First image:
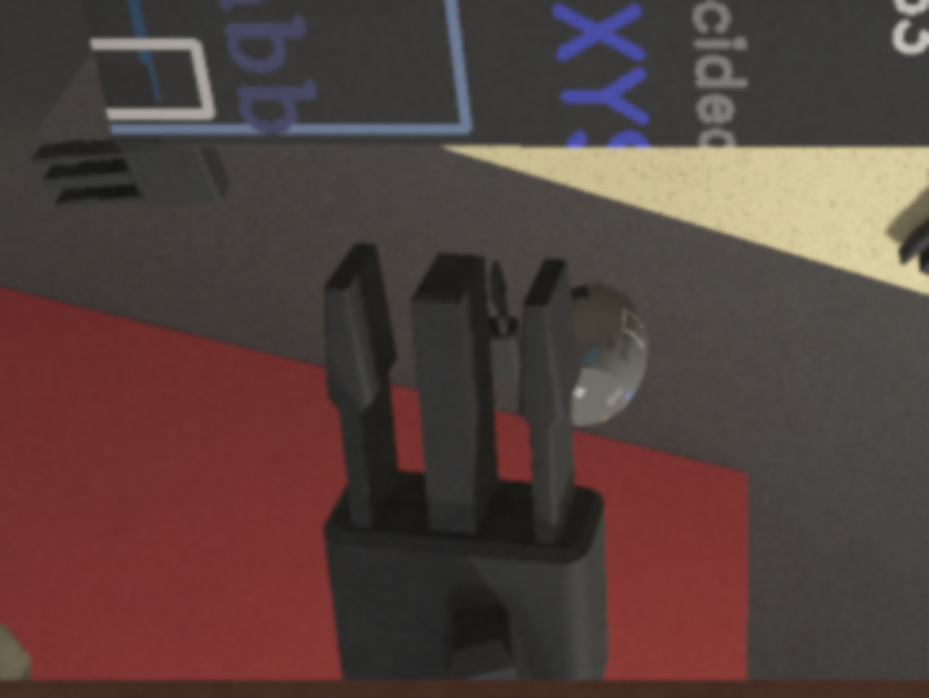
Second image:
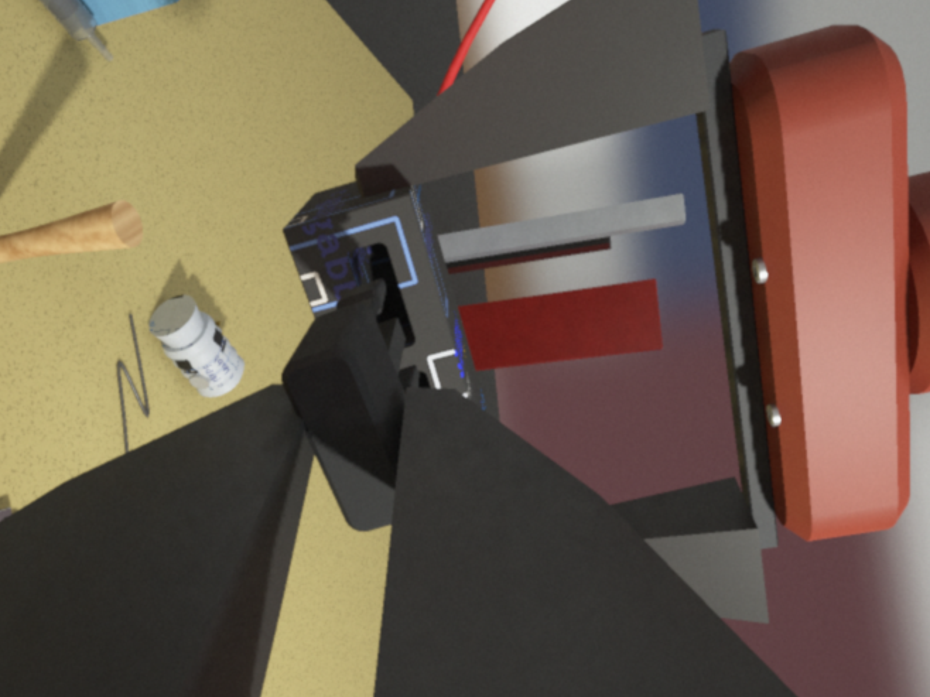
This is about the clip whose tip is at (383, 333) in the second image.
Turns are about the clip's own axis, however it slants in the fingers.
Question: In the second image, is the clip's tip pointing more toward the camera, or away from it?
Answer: Away
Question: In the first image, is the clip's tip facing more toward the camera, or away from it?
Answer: Toward
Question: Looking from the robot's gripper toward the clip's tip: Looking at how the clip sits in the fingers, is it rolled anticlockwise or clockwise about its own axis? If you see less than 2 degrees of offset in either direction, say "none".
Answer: Anticlockwise
